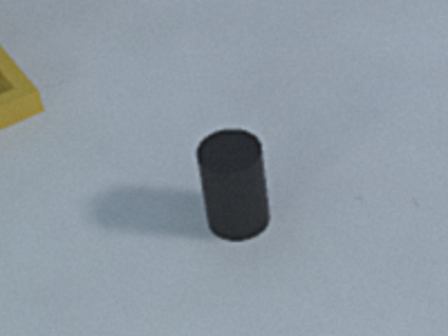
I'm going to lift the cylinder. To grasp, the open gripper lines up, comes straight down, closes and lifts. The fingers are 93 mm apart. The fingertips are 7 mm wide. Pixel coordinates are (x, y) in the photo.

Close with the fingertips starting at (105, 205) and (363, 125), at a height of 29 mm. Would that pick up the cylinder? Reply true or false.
true
